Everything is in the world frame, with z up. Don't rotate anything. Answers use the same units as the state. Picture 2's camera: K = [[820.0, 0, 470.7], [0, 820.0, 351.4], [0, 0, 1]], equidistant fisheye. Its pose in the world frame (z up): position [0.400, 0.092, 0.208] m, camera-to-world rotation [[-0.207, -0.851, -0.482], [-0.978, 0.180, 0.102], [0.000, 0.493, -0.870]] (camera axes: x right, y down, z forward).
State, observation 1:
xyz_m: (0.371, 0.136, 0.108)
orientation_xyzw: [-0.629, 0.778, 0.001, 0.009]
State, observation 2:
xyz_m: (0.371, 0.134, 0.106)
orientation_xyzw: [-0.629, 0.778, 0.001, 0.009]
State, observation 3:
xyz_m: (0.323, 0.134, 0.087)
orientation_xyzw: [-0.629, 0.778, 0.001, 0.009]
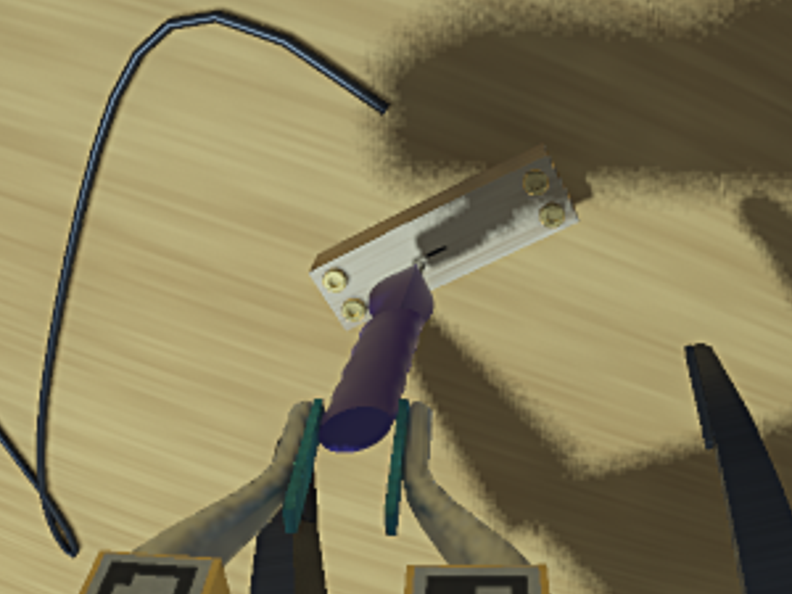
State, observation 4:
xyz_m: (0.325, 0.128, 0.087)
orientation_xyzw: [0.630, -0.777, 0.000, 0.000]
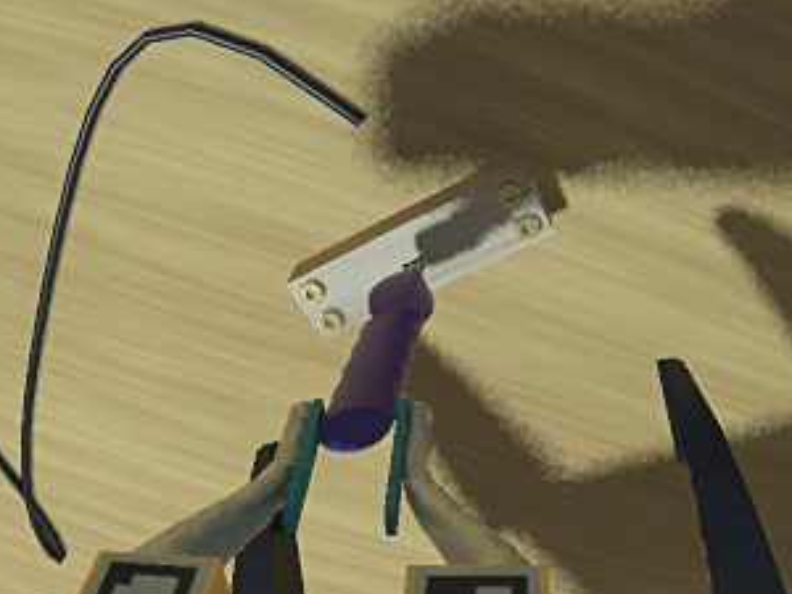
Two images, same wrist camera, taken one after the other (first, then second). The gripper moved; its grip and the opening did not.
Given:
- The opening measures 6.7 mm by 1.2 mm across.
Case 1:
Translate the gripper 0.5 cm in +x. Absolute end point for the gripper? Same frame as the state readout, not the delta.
(0.330, 0.128, 0.087)

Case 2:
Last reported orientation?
[0.630, -0.777, 0.000, 0.000]

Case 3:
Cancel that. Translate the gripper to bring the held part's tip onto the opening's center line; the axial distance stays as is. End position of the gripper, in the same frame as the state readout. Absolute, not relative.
(0.325, 0.129, 0.087)
